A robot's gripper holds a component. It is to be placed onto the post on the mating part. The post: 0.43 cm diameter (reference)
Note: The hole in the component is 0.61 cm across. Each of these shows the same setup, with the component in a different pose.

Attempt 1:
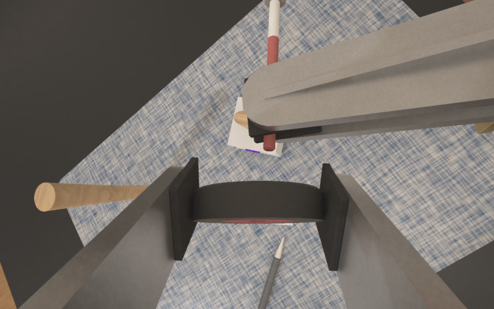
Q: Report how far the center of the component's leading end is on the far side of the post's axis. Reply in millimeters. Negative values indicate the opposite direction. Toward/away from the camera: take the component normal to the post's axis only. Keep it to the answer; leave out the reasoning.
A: -0.4

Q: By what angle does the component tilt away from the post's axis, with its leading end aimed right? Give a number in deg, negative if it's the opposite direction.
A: -3

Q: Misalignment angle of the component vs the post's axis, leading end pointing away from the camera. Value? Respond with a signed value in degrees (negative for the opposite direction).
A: 1

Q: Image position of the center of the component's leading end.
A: (257, 191)

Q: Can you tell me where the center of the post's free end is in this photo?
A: (269, 150)

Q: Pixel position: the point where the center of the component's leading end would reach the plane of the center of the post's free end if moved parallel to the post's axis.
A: (259, 149)

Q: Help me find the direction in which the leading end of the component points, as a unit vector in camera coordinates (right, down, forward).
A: [0.00, -0.96, 0.27]

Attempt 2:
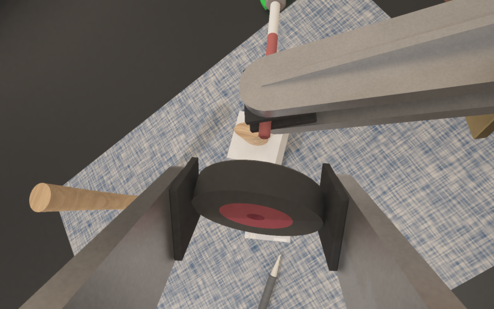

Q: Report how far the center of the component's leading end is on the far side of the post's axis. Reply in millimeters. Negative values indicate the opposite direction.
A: 1.6

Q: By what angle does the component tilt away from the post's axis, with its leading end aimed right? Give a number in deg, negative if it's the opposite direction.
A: 4

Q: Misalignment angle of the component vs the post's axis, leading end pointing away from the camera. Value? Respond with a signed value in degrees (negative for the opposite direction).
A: 9

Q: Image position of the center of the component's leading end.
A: (259, 189)

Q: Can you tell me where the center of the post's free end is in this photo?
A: (264, 137)

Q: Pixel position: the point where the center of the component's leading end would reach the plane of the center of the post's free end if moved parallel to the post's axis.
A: (264, 139)

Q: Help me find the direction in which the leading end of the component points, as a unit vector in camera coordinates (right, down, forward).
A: [0.17, -0.86, 0.48]

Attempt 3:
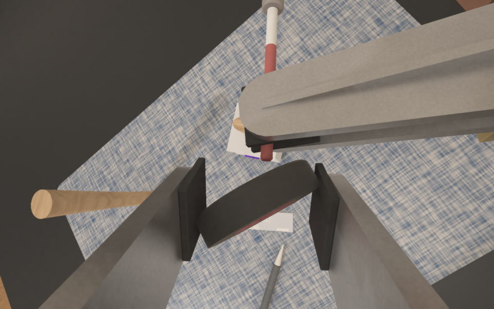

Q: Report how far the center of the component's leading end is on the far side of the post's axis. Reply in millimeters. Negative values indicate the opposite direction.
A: 1.0

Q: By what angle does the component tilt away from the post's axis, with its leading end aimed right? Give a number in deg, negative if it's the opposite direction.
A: -32

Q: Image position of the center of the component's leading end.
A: (251, 191)

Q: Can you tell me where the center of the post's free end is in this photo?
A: (266, 160)

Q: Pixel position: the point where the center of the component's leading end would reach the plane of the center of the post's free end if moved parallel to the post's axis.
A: (253, 160)

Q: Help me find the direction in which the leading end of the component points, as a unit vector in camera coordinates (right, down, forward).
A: [-0.47, -0.84, 0.25]

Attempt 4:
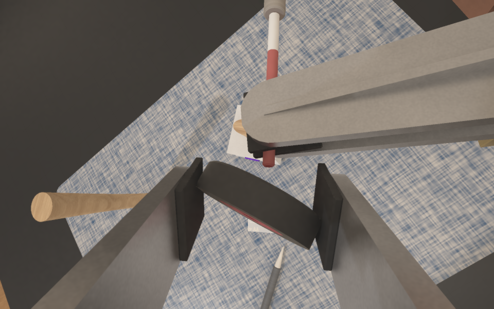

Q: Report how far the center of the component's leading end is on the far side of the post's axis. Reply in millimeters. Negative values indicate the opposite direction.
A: 0.2

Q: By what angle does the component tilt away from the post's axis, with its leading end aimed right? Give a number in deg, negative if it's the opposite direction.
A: 25

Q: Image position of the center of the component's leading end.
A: (264, 191)

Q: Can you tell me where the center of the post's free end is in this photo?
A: (268, 166)

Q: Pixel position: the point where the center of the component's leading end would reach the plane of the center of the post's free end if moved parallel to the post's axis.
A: (265, 166)

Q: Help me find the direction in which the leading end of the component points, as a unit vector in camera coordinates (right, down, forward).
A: [0.48, -0.85, 0.22]

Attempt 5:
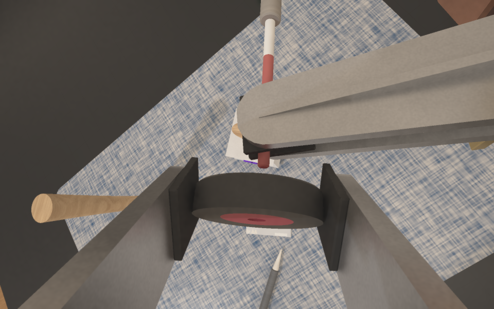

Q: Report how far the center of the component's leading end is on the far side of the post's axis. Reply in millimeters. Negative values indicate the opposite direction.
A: -2.7

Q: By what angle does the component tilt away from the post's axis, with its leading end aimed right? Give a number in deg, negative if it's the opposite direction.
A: 1

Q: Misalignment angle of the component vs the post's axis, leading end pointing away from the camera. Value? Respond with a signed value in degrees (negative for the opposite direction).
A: 4

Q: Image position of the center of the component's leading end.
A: (258, 190)

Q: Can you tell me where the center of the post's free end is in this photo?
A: (263, 167)

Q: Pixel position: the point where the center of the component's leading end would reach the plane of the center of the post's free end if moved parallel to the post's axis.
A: (259, 165)

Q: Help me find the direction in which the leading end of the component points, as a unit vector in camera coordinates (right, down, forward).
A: [0.08, -0.93, 0.35]

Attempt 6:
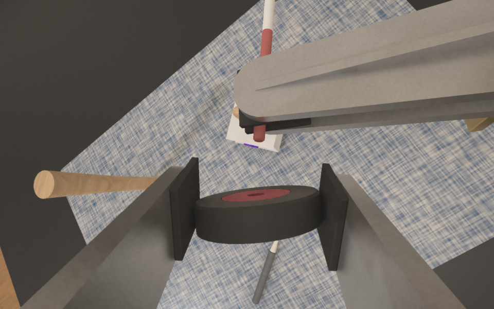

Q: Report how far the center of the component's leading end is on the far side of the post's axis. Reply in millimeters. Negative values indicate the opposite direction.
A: -1.3

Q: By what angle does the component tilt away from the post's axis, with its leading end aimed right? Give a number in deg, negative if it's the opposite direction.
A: -11

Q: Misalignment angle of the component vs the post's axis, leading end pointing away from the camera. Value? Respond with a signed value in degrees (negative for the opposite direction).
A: -15

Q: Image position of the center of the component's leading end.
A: (255, 194)

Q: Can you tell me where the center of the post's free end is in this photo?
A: (258, 141)

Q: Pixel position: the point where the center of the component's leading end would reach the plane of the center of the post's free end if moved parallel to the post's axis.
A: (260, 140)

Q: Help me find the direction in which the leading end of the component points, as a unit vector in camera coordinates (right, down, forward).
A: [-0.11, -0.99, 0.00]

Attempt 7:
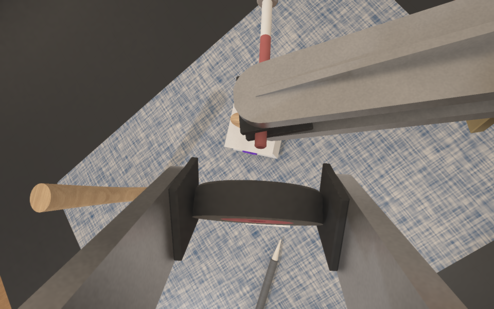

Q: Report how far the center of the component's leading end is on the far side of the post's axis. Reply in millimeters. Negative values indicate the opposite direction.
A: 0.0

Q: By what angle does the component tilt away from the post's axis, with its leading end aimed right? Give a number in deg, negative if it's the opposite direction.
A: 0

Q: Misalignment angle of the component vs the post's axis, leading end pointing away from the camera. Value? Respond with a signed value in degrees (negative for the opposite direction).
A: 0

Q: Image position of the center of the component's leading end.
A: (258, 191)

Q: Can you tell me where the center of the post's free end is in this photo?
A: (260, 147)

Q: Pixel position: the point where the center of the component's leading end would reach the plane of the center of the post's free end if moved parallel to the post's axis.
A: (260, 147)

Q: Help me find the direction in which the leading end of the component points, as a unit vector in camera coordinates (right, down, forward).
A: [0.06, -0.96, 0.27]
